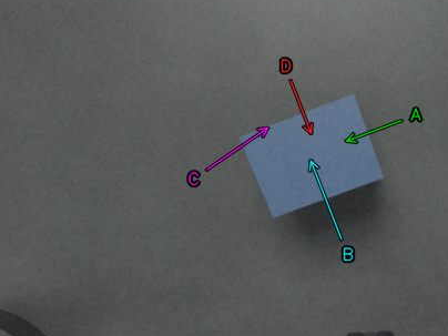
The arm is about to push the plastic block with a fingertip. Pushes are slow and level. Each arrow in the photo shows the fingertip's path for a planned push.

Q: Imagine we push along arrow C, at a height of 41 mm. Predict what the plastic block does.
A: It slides, and turns clockwise by about 25° (seen from above).

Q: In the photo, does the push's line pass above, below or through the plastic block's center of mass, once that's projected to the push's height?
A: Above it

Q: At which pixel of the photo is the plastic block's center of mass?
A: [316, 153]

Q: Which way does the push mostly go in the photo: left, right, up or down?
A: right

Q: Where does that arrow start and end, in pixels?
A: From [206, 169] to [267, 128]
